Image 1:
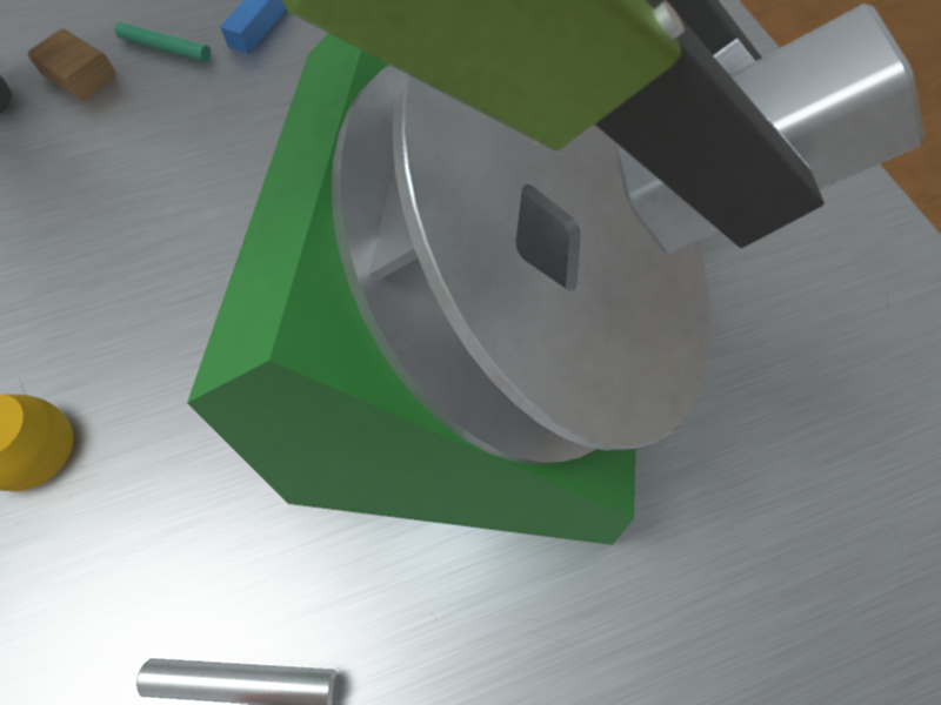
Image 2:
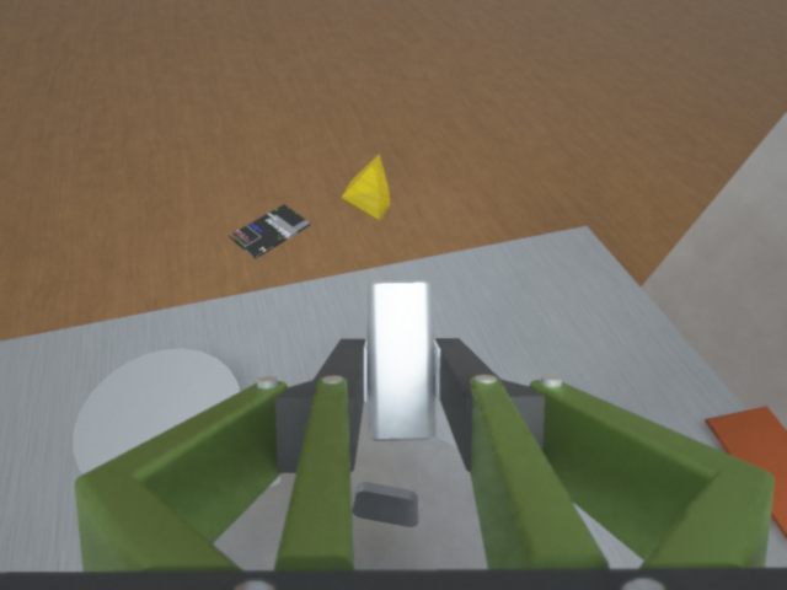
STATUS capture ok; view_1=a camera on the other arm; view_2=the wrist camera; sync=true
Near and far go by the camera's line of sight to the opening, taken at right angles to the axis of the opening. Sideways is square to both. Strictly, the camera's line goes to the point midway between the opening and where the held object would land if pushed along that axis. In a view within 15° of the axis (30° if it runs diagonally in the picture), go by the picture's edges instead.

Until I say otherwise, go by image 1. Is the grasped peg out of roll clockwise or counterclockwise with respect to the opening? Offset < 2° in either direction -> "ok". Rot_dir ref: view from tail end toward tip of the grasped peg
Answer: Counterclockwise
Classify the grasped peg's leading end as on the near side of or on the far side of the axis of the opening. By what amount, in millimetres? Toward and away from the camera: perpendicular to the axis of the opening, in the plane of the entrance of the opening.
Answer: 0.8 mm to the near side
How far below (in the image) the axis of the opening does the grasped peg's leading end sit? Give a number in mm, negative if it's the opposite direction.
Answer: 0.7
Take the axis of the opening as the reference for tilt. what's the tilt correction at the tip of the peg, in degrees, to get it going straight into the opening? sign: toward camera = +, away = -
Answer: -16°
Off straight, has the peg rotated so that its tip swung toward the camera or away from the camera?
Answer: Toward the camera
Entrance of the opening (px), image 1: (550, 237)
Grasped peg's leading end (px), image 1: (638, 197)
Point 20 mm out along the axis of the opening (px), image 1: (612, 207)
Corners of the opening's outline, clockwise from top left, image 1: (523, 178), (581, 224), (576, 296), (514, 253)
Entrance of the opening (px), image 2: (386, 502)
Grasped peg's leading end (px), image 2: (401, 433)
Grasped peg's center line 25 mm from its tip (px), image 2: (400, 364)
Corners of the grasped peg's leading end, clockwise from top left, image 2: (373, 428), (427, 426), (434, 440), (372, 441)
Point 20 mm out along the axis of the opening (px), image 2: (395, 453)
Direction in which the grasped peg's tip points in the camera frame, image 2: [0.02, 1.00, -0.07]
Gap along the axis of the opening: 27.8 mm
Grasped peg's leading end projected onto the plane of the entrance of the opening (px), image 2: (389, 503)
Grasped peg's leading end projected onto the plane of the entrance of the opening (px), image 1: (549, 240)
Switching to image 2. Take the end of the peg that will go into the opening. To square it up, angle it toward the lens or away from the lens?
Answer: Away from the lens
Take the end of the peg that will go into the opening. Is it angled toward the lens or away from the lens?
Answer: Toward the lens
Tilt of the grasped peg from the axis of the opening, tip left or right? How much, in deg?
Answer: 12° right
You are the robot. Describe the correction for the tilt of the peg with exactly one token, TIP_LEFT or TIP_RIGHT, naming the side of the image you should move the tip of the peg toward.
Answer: TIP_LEFT
